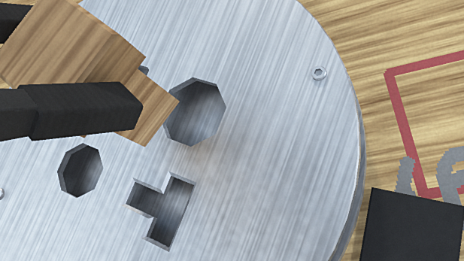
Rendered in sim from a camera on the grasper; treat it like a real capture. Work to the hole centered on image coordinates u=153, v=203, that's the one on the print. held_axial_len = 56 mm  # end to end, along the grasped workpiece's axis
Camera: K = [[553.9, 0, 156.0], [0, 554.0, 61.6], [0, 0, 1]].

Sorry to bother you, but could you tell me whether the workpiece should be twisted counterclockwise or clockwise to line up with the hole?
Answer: Counterclockwise
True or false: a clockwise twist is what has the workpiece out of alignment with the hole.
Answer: True
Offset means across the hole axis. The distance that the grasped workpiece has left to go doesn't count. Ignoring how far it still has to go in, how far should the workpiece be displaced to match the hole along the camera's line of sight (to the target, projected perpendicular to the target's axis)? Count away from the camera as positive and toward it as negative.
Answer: -12.6 mm
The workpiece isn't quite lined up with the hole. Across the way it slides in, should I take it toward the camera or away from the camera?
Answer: toward
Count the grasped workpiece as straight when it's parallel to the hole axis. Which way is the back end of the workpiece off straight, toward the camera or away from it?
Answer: Toward the camera, by 7°.
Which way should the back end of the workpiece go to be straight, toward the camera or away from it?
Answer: Away from the camera, by 7°.
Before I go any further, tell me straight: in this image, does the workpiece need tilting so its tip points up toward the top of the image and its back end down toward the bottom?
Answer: No
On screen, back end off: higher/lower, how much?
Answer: Lower, 2°
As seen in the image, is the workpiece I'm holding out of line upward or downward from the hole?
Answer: upward
